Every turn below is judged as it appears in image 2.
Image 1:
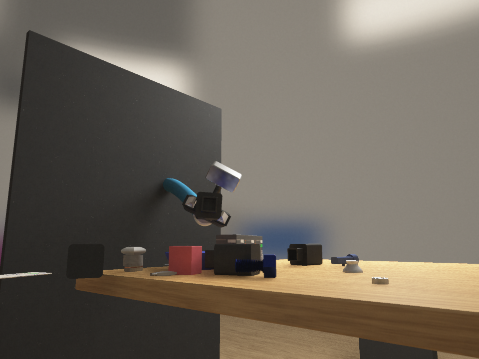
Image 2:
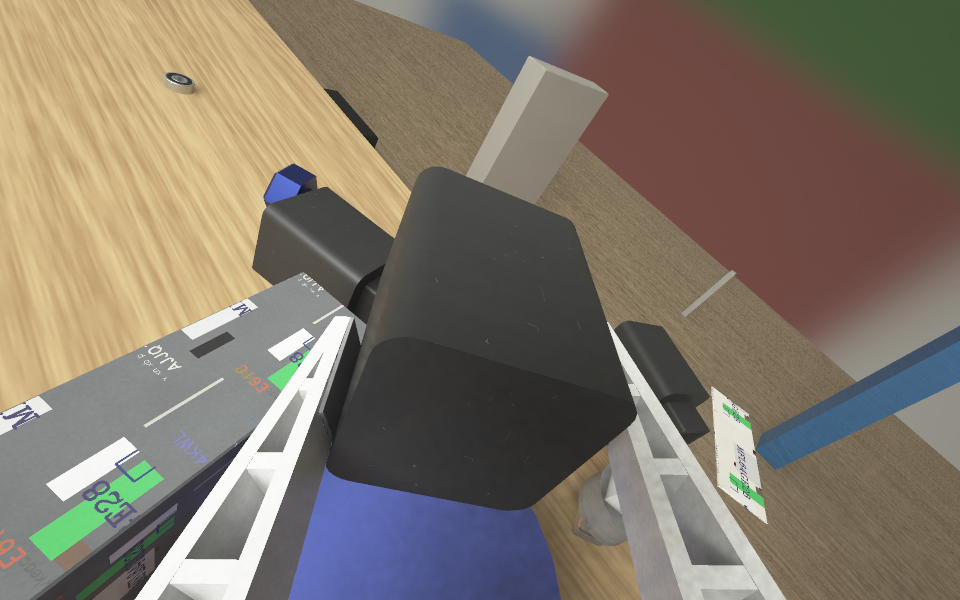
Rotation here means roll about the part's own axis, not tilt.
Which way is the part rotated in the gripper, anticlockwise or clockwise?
clockwise

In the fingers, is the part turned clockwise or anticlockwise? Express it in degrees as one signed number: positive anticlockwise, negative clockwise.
-22
